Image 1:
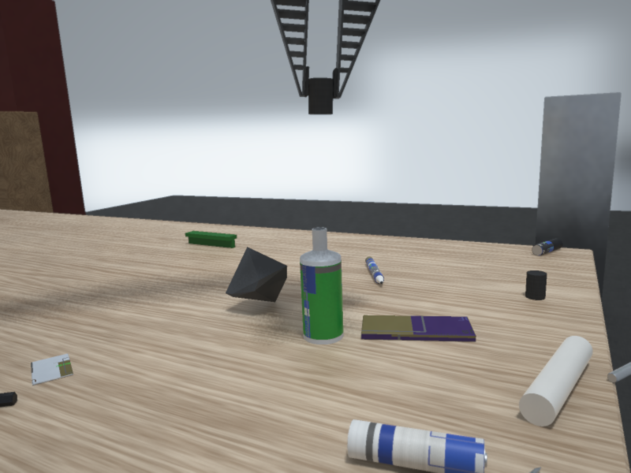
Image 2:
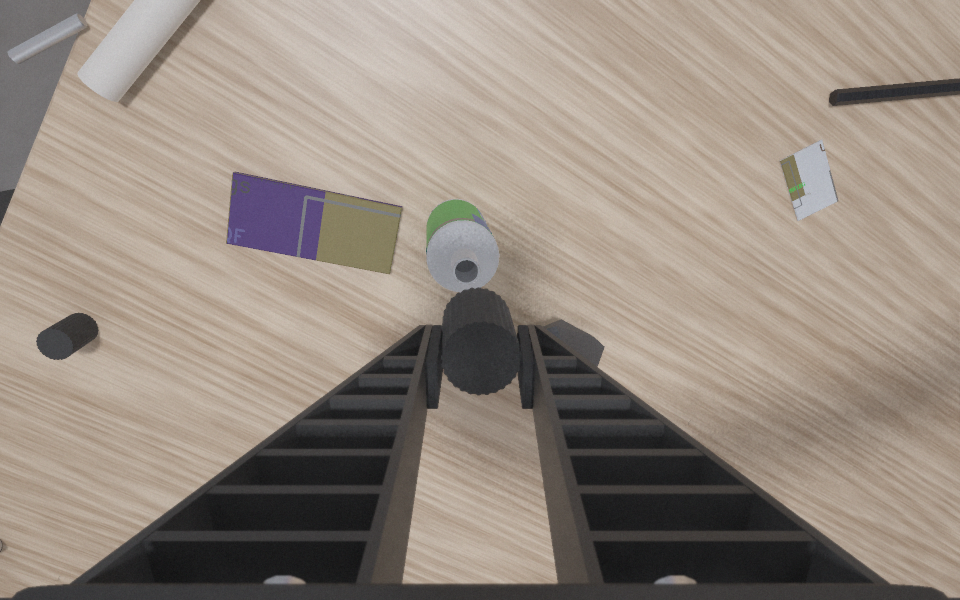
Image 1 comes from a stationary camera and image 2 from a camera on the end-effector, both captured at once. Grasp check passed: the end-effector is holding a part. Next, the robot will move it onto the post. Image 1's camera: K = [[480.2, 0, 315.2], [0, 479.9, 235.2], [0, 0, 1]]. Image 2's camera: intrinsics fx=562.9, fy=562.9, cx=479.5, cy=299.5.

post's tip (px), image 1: x=319, y=228
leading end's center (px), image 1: x=320, y=114
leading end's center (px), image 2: x=476, y=319
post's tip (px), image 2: x=466, y=271
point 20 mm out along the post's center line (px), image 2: x=470, y=285
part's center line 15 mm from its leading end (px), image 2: x=479, y=342
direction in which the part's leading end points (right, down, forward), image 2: [-0.05, -0.32, 0.95]
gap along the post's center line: 86 mm
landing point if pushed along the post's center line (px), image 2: x=458, y=244
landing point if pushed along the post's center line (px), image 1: x=324, y=231
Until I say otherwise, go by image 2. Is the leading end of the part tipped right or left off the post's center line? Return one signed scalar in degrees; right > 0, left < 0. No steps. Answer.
2
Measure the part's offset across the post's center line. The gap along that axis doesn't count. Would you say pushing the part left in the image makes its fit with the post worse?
Yes
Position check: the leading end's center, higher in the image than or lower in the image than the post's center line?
higher
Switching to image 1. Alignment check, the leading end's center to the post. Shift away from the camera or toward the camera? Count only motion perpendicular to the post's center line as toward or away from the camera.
away
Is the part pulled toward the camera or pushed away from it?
pulled
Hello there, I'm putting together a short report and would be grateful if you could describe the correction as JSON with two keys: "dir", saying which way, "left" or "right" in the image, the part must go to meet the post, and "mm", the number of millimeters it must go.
{"dir": "left", "mm": 4}
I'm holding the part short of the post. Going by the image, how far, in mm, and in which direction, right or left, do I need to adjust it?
4 mm, left
